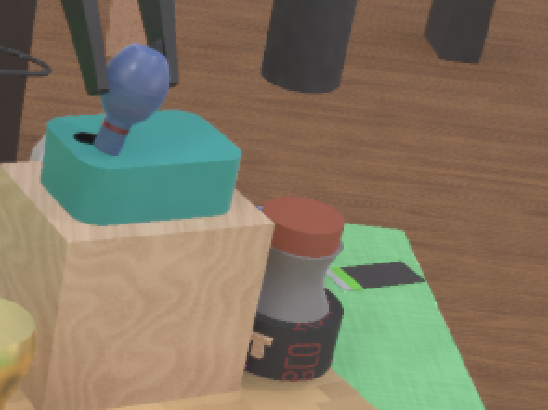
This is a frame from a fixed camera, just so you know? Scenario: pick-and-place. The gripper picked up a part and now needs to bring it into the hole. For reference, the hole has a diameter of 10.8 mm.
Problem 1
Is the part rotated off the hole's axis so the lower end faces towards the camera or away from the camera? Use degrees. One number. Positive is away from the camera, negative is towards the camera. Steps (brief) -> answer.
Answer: If it were straight, the part would be seen about 66° from end-on
It's seen about 76° from end-on
Its upper end leans 76 - 66 = 10° away from the camera, so its lower end points towards the camera
Answer: -10
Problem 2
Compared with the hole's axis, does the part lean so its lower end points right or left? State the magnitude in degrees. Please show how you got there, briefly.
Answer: Lower end at [105, 150]
30 mm back along its center line: [137, 76]
If it were straight, that would be at [117, 75]
The difference has a component of 20.1 px right
At about 2.77 px/mm, that's 20.1 / 2.77 = 7.3 mm
Its upper end leans asin(7.3 / 30) = 14° that way, so its lower end points left
Answer: left, 14°
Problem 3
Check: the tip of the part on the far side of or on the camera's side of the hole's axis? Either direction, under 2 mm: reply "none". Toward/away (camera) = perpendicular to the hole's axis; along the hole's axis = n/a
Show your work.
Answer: Lower end at [105, 150], hole at [87, 138]
Gap along the axis ≈ 1.6 mm
Pushed straight in, it lands at [105, 154]
Its miss has a component of 13.0 px towards the camera
Scale that way ≈ 1.08 px/mm
Offset = 13.0 / 1.08 = 12.0 mm
Answer: camera's side
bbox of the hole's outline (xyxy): [73, 132, 101, 144]
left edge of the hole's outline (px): [73, 135]
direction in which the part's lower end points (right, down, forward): [-0.36, 0.89, 0.28]
